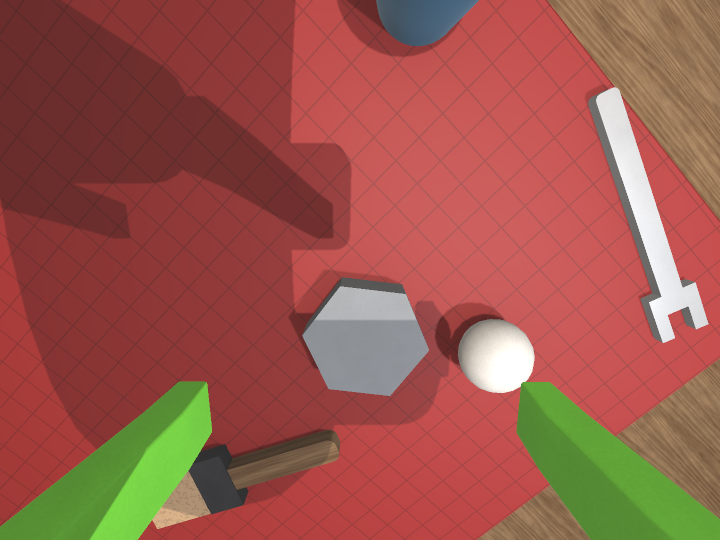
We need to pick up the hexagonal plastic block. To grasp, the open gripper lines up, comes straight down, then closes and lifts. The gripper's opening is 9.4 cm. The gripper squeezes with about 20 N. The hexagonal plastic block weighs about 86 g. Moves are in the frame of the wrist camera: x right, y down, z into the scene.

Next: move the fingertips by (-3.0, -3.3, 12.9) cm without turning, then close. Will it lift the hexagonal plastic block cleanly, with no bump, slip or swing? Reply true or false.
false

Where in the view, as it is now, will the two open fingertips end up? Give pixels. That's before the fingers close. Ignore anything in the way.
(241, 284) and (387, 284)

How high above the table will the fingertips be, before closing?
1.1 cm

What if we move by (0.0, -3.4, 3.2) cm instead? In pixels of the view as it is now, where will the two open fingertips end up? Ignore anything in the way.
(242, 291) and (484, 290)

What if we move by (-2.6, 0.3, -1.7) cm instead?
(86, 443) and (446, 444)

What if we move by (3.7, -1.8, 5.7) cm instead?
(340, 322) and (549, 322)

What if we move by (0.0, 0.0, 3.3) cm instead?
(243, 377) and (483, 377)
